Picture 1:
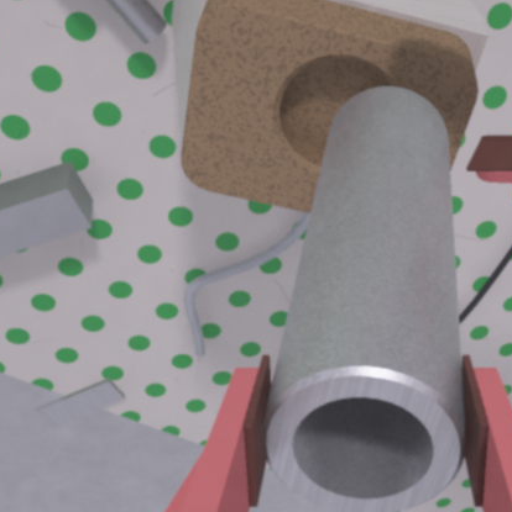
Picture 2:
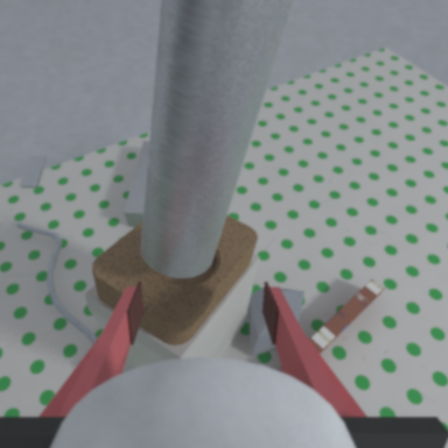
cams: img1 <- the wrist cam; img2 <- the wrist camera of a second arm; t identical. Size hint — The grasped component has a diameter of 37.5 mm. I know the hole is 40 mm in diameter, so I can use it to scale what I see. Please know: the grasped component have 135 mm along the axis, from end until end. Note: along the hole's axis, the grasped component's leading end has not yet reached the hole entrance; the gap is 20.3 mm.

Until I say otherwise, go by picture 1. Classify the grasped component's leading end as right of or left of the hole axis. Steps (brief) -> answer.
Leading end at [388, 145], hole at [339, 119]
Gap along the axis ≈ 20.3 mm
Pushed straight in, it lands at [386, 115]
Its miss has a component of 47.3 px right
Scale that way ≈ 3.03 px/mm
Offset = 47.3 / 3.03 = 15.6 mm
Answer: right

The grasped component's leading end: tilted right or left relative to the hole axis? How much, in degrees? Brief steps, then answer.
Leading end at [388, 145]
50 mm back along its center line: [381, 223]
If it were straight, that would be at [391, 237]
The difference has a component of 10.5 px left
At about 3.77 px/mm, that's 10.5 / 3.77 = 2.8 mm
Its back end leans asin(2.8 / 50) = 3° that way, so its leading end points right
Answer: right, 3 degrees

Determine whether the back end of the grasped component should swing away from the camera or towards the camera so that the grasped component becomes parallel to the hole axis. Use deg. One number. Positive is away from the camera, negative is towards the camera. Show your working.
If it were straight, the grasped component would be seen about 28° from end-on
It's seen about 24° from end-on
Its back end leans 28 - 24 = 4° towards the camera, so its leading end points away from the camera
Answer: 4

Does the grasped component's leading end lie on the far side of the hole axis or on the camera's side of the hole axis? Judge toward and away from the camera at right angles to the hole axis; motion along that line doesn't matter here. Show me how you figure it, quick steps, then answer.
Picture 1: leading end at [388, 145], hole at [339, 119]
Picture 2: leading end at [177, 250], hole at [183, 256]
Let g be the gap along the axis, d the offset away from picture 1's camera, and s the offset to the right in picture 1
s ≈ 15.6 mm
In picture 1 it looks 6.9 mm out along the axis: 0.45 g + 0.89 d - 0.05 s = 6.9
In picture 2 it looks 2.7 mm out along the axis: 0.69 g + 0.22 d - 0.69 s = 2.7
Solving: g = 20.0 mm, d = -1.5 mm
Answer: camera's side
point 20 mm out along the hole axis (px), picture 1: [337, 149]
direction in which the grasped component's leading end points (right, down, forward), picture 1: [0.05, -0.61, 0.79]
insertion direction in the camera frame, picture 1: [0.00, -0.67, 0.74]
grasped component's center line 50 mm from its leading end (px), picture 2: [194, 163]
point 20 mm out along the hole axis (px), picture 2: [185, 231]
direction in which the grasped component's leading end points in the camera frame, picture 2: [-0.19, 0.64, 0.74]
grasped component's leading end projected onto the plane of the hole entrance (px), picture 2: [176, 275]
